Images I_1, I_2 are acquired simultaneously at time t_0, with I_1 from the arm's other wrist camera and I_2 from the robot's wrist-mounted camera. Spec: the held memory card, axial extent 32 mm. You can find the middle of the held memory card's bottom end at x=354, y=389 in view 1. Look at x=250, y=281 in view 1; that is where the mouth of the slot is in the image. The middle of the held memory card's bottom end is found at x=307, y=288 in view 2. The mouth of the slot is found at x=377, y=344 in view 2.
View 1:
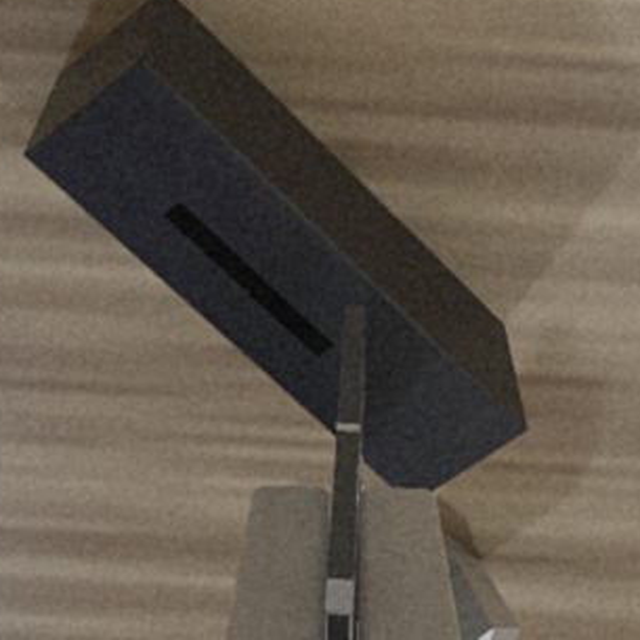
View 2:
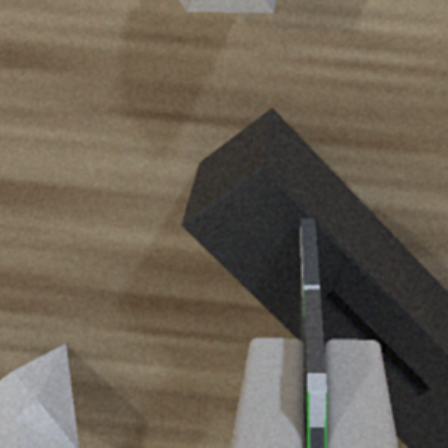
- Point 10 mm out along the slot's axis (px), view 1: x=244, y=350
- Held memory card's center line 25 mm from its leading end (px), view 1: x=342, y=623
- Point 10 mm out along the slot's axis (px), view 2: x=380, y=399
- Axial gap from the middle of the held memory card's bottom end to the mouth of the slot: 2 mm
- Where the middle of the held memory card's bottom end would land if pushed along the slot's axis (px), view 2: x=308, y=277
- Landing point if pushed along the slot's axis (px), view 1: x=353, y=373

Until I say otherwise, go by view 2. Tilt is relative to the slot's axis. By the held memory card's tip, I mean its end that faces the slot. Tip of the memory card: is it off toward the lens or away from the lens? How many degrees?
Away from the lens, 4°

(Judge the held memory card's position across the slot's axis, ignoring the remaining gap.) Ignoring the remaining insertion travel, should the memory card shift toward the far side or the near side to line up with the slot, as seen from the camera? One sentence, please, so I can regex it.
It should shift toward the far side.

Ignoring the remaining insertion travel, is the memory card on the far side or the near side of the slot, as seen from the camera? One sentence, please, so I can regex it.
It is on the near side.

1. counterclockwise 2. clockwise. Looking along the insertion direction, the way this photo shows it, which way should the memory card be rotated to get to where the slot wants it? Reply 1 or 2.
1

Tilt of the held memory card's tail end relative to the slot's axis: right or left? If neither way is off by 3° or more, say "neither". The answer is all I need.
Right
